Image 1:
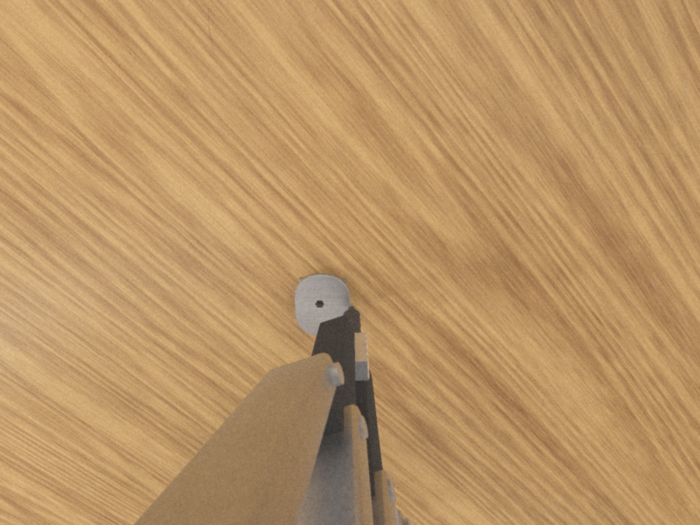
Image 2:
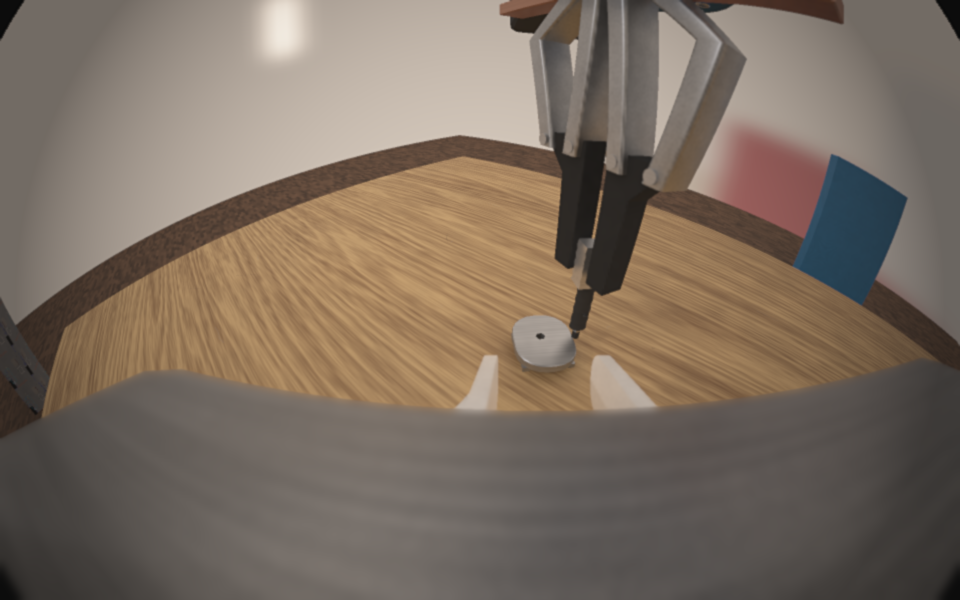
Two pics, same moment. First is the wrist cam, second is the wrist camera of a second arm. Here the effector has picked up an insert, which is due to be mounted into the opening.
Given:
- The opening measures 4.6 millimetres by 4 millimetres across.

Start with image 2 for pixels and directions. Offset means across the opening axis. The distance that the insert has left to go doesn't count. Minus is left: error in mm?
15.3 mm
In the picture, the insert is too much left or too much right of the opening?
Too much right
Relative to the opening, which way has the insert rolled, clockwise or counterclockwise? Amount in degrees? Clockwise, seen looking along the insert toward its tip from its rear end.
Unclear from this view: probably between 22° clockwise and 10° counterclockwise. I'd look again from closer, or from another side.
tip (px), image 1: (351, 309)
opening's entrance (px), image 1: (319, 304)
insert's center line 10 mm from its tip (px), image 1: (351, 319)
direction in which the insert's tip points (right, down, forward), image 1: [0.01, -0.31, 0.95]
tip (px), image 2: (574, 336)
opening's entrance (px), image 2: (540, 336)
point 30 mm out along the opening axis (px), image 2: (549, 279)
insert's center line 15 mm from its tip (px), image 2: (581, 310)
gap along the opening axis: 0.06 cm
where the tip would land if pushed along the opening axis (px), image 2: (574, 337)
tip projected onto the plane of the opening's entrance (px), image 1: (351, 308)
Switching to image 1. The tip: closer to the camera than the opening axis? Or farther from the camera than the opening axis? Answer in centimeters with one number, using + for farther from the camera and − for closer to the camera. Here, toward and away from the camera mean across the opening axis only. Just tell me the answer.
0.06
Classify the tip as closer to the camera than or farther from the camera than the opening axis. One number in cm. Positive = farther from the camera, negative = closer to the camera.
0.06
